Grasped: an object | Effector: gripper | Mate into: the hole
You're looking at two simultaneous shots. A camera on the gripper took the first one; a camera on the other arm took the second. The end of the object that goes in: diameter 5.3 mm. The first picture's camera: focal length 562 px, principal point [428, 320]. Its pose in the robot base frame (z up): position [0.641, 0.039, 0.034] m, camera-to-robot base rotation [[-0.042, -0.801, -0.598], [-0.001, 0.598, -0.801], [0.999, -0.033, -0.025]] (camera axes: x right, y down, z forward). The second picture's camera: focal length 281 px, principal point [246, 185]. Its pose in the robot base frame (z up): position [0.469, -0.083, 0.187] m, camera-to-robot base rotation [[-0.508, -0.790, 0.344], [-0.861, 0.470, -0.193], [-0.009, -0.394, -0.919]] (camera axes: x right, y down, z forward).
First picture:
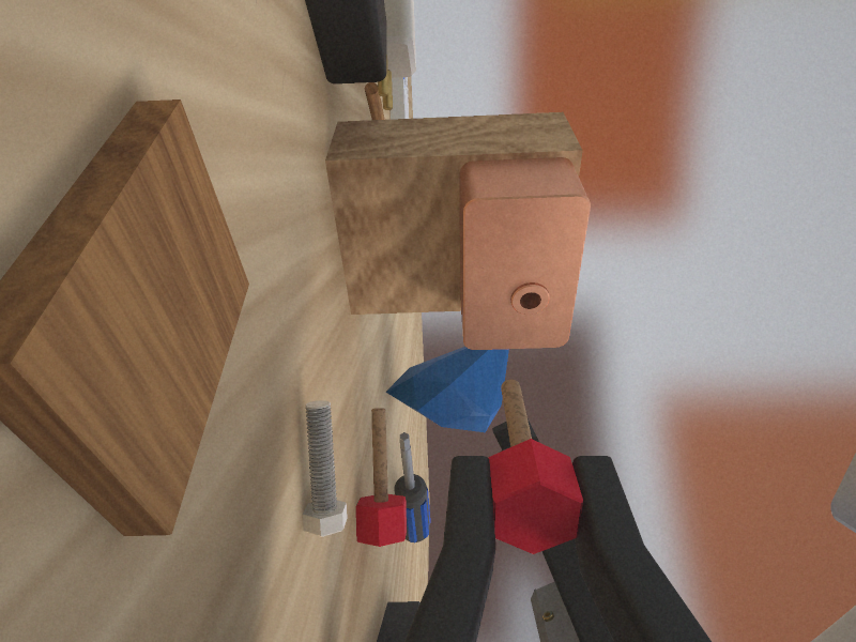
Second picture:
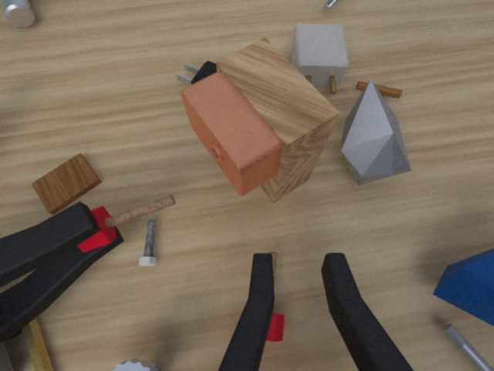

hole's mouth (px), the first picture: [530, 300]
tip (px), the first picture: [510, 386]
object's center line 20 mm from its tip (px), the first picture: [519, 432]
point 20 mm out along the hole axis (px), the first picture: [540, 344]
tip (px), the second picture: [173, 199]
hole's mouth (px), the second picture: [215, 152]
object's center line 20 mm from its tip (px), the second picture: [135, 213]
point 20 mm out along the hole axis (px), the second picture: [180, 172]
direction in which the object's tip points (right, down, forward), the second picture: [0.93, -0.34, 0.12]
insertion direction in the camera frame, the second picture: [0.83, -0.52, 0.21]
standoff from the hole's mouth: 30 mm
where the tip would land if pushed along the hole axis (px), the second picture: [223, 169]
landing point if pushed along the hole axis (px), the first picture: [499, 317]

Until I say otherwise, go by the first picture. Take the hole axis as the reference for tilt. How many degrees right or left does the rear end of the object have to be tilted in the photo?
2° left.

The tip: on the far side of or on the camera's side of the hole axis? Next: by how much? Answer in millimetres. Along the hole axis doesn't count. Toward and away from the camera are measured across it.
4 mm to the far side

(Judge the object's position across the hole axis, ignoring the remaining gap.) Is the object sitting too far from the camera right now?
Yes

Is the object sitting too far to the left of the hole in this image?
Yes

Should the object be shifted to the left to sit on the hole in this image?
No

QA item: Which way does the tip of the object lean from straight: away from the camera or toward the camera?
The tip leans 13° away from the camera.

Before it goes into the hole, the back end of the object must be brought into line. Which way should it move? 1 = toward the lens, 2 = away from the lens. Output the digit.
2
